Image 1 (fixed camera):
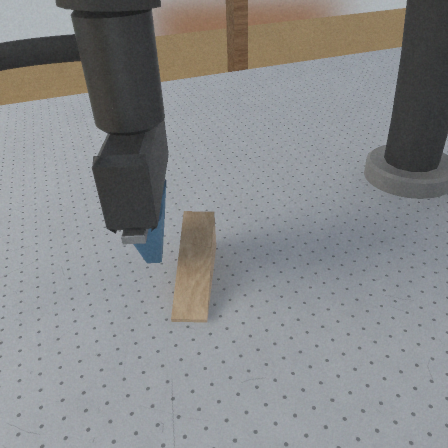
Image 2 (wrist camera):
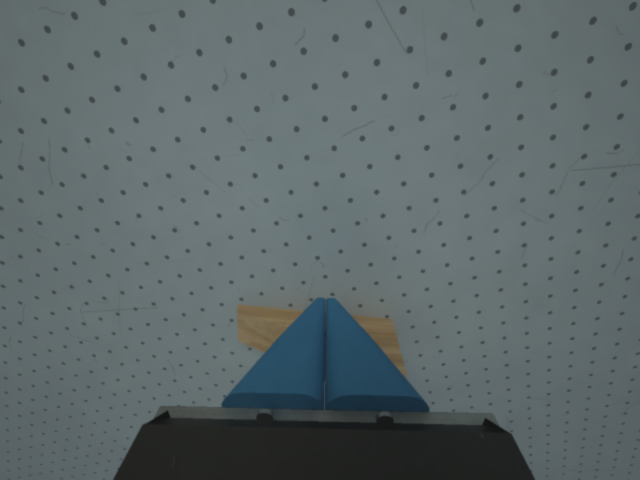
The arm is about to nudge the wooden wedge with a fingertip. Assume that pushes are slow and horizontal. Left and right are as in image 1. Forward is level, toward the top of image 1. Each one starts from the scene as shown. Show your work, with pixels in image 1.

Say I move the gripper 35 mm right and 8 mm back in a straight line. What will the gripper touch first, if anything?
Path of the gripper's tip: (154, 259) to (199, 265)
Height above the table: 17 mm to 17 mm
After 13 mm, a finger hits the wooden wedge at (178, 262).
Answer: The wooden wedge

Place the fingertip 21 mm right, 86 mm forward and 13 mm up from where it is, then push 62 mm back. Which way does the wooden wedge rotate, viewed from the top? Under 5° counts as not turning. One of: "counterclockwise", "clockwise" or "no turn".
Center of mass: (196, 257)
Path: (188, 187) to (183, 227)
Looking along the push, its line passes 11 mm right of the center of mass.
Pushing on the right turns it counterclockwise.
Answer: counterclockwise

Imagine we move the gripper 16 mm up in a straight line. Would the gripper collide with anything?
Path of the gripper's tip: (154, 259) to (151, 243)
Height above the table: 17 mm to 33 mm
Nothing is in the way.
Answer: No.

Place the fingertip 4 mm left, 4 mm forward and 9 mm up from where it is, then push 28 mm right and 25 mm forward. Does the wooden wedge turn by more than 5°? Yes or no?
Center of mass: (196, 257)
Path: (149, 246) to (188, 227)
Looking along the push, its line passes 22 mm left of the center of mass.
Pushing on the left turns it clockwise.
Answer: Yes

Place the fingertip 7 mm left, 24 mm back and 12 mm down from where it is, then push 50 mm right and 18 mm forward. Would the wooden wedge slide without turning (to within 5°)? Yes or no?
Center of mass: (196, 257)
Path: (143, 293) to (211, 274)
Looking along the push, its line passes 15 mm right of the center of mass.
Pushing on the right turns it counterclockwise.
Answer: No

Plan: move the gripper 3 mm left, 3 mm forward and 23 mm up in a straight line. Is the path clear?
Path of the gripper's tip: (154, 259) to (147, 233)
Height above the table: 17 mm to 40 mm
Nothing is in the way.
Answer: Yes.

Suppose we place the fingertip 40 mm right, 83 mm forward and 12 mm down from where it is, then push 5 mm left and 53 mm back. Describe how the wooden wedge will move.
Center of mass: (196, 257)
Path: (210, 212) to (202, 247)
Looking along the push, its line passes 1 mm left of the center of mass.
That leaves almost no lever to turn it.
Answer: It slides along with almost no turn.

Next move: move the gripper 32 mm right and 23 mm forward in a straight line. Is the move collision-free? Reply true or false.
Path of the gripper's tip: (154, 259) to (197, 240)
Height above the table: 17 mm to 17 mm
After 16 mm, a finger hits the wooden wedge at (179, 249).
Answer: false
